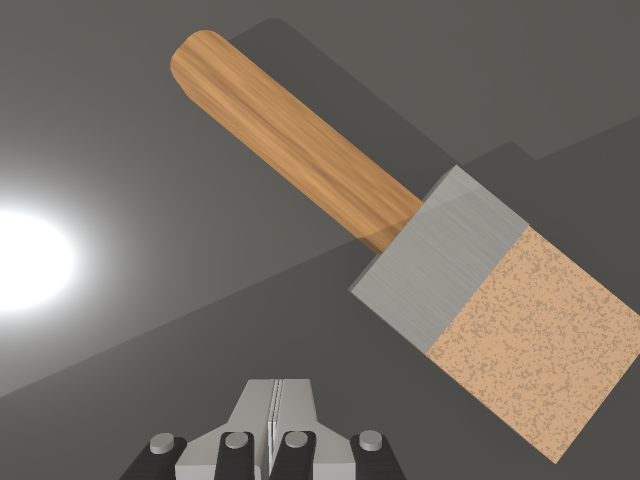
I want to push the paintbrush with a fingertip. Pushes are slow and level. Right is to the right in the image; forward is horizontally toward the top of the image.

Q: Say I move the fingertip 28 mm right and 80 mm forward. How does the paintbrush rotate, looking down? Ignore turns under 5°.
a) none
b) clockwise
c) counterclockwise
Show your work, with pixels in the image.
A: The push goes from [280, 413] to [377, 130].
In the image, it goes mostly up.
The center of mass is at [419, 246].
The push's line passes left of the center of mass.
Pushing up, left of the center of mass, turns it clockwise.
Answer: b

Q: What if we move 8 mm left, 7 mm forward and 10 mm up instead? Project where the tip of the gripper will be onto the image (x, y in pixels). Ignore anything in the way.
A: [244, 396]
